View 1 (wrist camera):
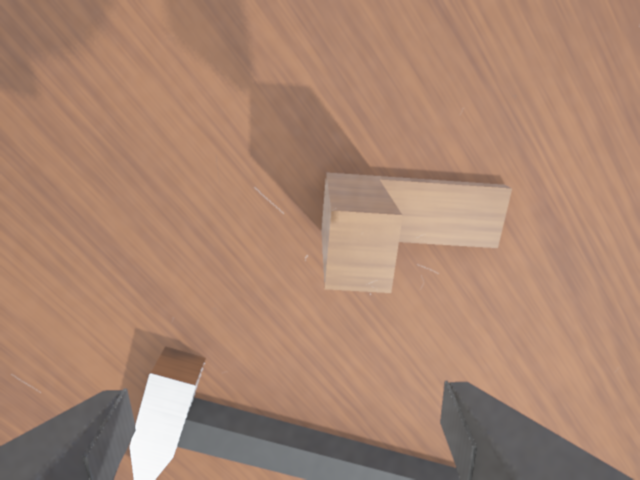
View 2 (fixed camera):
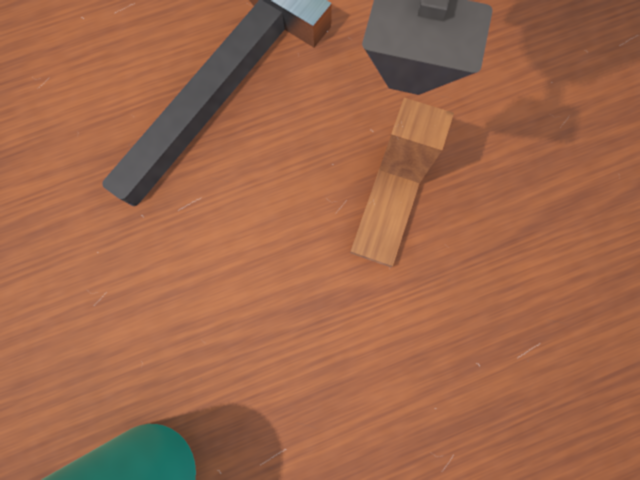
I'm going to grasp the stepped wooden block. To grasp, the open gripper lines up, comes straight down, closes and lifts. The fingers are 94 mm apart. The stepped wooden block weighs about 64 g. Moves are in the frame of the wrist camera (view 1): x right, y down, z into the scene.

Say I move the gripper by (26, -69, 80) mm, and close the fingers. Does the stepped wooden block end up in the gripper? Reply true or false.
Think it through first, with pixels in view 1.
Open fingertips: (257, 204) and (448, 200)
Their height above the table: 41 mm
Way in: clear.
The fingers overlap it by 33 mm from their tips.
Width at the pads: 30 mm
Once gripped, the pads press on it head-on.
Weight: about 64 g
Center of mass: (376, 221), 20 mm horizontally from the middle of where it's gripped
The pads can hold that.
Answer: true

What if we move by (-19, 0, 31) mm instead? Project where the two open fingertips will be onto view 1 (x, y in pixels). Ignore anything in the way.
(118, 376) and (367, 370)

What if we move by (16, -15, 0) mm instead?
(185, 360) and (494, 352)

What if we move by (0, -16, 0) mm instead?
(132, 355) and (441, 347)
